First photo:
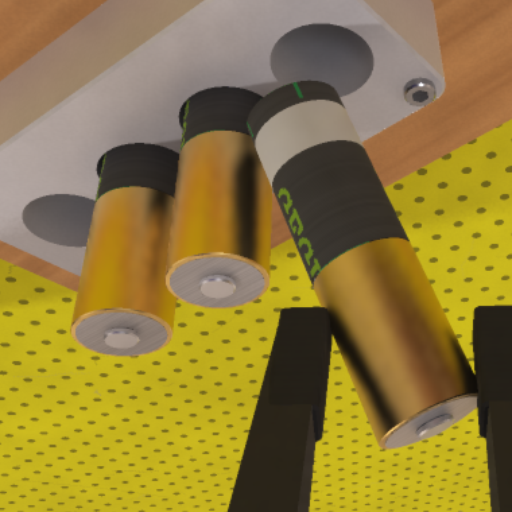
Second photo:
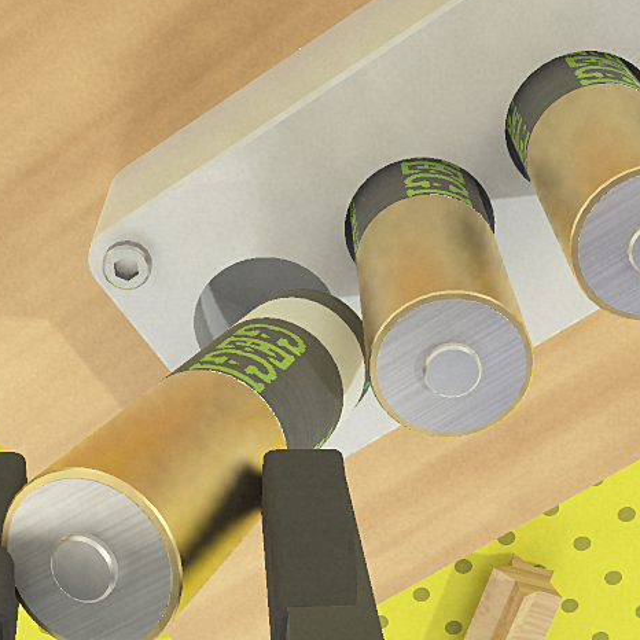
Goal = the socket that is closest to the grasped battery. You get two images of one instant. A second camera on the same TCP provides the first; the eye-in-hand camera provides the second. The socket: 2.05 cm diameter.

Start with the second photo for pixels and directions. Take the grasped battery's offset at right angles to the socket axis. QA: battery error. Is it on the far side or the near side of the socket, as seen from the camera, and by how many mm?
Near side, 1 mm

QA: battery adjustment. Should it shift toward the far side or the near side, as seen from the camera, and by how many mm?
Far side, 1 mm

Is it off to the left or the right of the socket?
right

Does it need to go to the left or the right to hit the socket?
left

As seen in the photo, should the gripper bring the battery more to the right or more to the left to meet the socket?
It should bring it more to the left.

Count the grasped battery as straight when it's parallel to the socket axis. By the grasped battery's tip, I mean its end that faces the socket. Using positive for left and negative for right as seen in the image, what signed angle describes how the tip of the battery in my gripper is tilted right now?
-19°

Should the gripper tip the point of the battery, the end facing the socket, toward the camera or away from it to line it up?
Toward the camera
